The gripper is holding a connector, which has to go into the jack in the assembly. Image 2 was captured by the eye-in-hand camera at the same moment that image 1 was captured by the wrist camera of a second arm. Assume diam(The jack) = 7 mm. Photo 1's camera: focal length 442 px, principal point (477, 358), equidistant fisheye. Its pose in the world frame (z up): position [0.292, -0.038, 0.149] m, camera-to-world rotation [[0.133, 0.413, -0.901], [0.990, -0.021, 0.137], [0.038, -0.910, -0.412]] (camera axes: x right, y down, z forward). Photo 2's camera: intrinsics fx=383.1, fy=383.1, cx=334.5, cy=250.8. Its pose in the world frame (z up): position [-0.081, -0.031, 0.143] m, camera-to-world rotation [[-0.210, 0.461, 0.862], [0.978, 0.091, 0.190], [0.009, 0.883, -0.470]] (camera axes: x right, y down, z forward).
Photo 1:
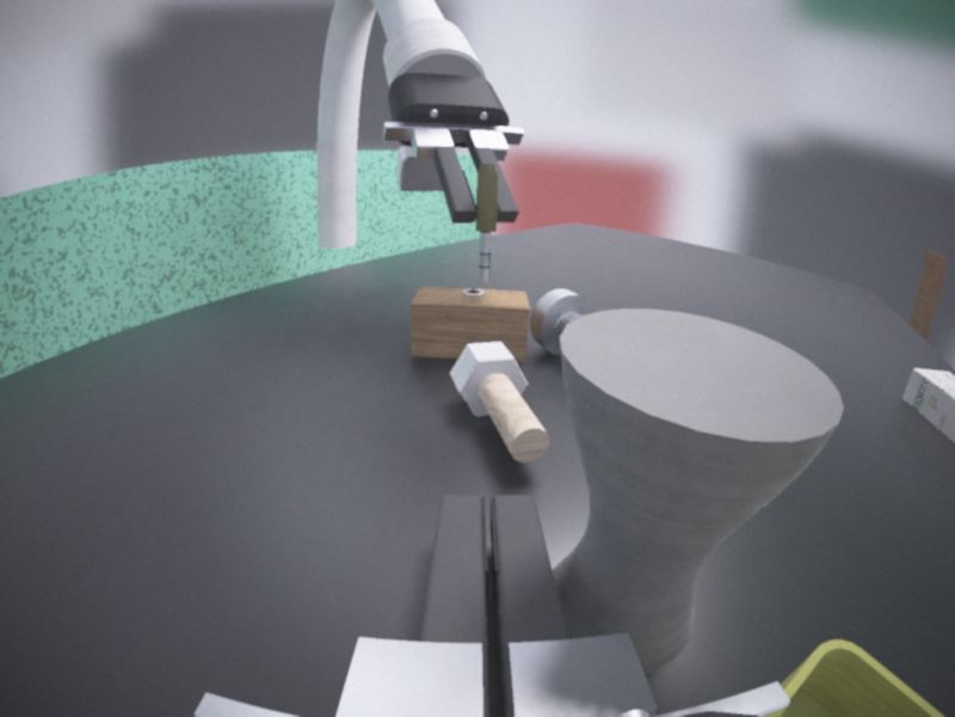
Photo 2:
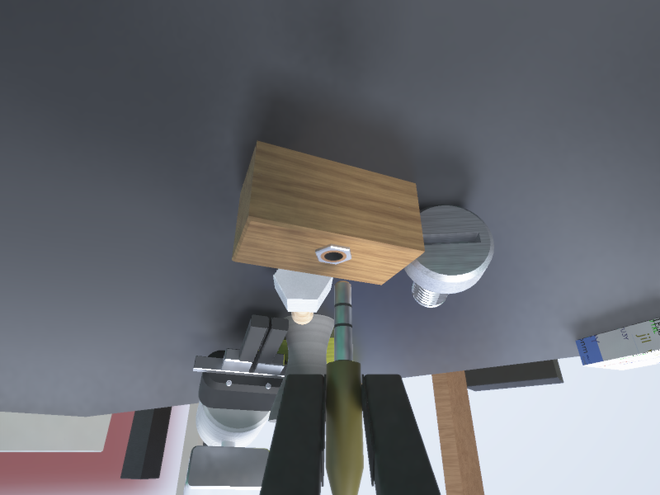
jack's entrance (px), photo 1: (473, 291)
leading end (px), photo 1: (484, 282)
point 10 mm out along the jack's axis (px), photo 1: (474, 275)
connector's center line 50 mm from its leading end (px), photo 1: (487, 195)
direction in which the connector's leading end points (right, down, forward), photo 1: [-0.03, 0.91, 0.42]
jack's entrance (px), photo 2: (333, 256)
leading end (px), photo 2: (342, 283)
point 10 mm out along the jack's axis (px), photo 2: (333, 281)
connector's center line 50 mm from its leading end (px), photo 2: (344, 429)
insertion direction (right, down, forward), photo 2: [-0.01, -0.88, 0.47]
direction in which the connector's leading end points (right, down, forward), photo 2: [0.00, -0.88, 0.47]
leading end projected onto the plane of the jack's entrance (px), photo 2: (342, 265)
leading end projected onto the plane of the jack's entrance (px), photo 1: (483, 294)
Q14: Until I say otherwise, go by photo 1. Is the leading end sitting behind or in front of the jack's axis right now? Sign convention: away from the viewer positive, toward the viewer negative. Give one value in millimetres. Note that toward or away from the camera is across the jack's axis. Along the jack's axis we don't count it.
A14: -6
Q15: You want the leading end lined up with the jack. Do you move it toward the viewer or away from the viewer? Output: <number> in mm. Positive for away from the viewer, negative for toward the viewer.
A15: +6
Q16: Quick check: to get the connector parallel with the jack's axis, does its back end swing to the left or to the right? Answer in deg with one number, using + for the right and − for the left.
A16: 0
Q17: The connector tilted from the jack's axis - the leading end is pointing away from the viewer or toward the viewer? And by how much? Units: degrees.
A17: 0°
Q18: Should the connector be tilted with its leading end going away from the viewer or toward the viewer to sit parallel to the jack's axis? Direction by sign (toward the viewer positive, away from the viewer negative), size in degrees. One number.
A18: 0
